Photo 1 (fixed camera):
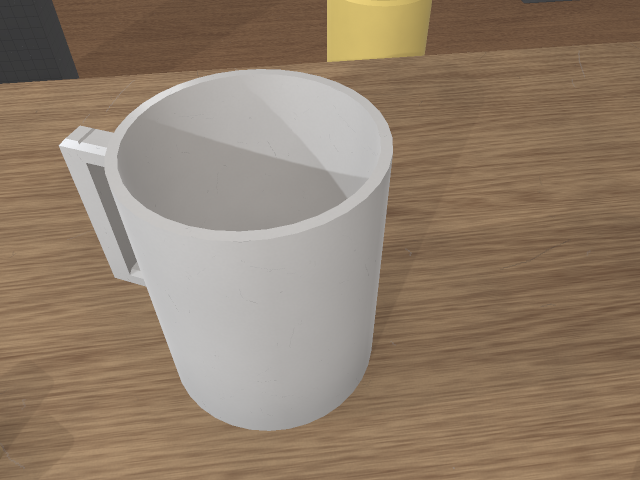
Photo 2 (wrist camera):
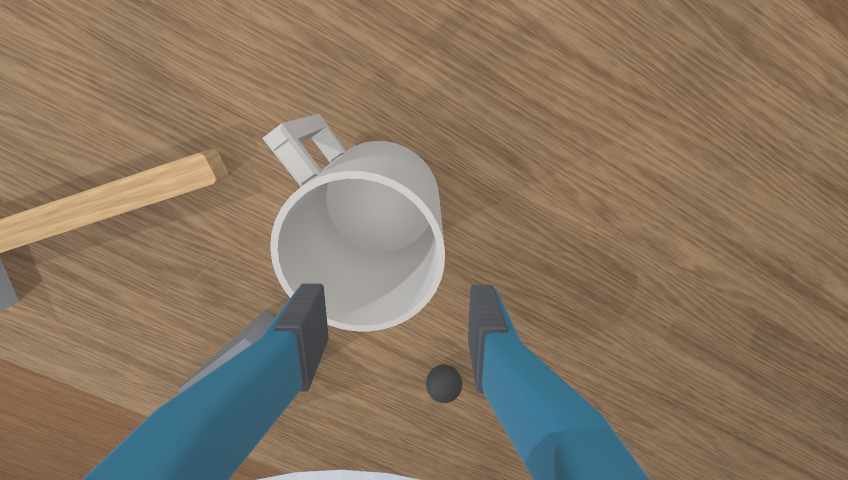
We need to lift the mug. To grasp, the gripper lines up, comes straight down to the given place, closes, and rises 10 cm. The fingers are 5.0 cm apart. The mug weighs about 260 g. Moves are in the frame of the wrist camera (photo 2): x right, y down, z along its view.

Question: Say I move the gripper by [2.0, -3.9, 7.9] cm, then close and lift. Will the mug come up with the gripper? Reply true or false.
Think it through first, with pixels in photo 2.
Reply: Open fingertips: [398, 216] and [489, 216]
Their height above the table: 6.9 cm
Way in: clear.
The fingers overlap it by 3.3 cm from their tips.
Width at the pads: 0.8 cm
Once gripped, the pads press on it about 10° from head-on.
Weight: about 260 g
Center of mass: [367, 211], 4.2 cm horizontally from the middle of where it's gripped
The pads can hold that.
Answer: true

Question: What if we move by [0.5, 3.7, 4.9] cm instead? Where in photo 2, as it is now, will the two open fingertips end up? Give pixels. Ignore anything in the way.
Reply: [362, 371] and [468, 372]

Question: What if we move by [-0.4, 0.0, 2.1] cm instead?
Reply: [330, 302] and [454, 303]
